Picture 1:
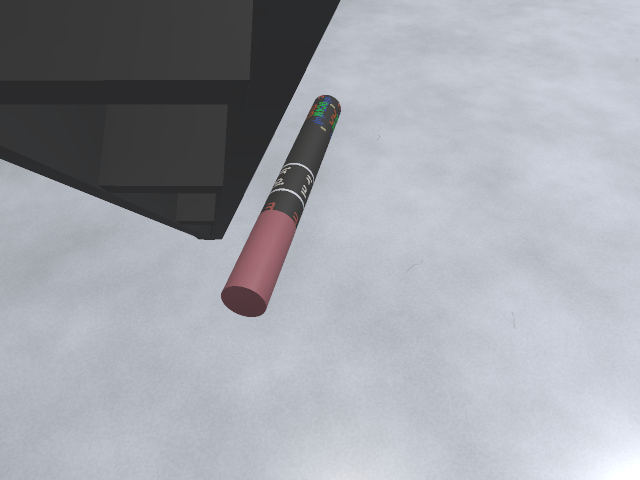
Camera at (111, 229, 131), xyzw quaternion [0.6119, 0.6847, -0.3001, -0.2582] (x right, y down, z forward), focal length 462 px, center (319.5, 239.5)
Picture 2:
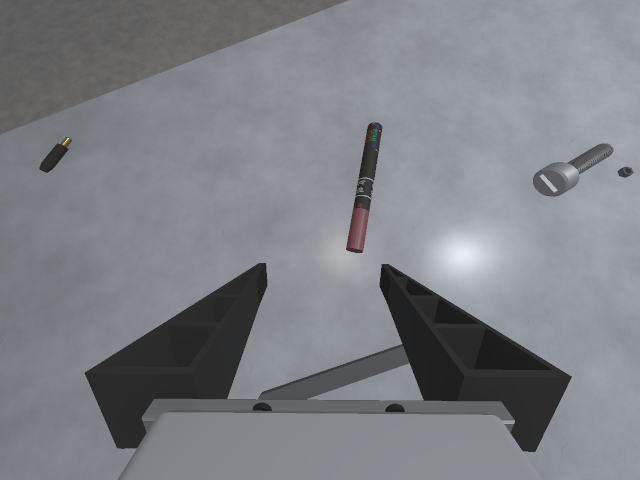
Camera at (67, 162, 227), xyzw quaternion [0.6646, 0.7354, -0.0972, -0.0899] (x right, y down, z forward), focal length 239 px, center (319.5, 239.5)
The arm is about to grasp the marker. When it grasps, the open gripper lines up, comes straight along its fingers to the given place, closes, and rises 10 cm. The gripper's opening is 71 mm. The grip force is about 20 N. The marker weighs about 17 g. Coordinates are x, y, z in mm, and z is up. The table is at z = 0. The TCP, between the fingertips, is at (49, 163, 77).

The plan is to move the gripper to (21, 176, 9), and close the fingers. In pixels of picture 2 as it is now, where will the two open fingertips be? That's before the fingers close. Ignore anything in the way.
(301, 254) and (378, 255)

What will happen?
A finger catches its edge, and pushes it aside.
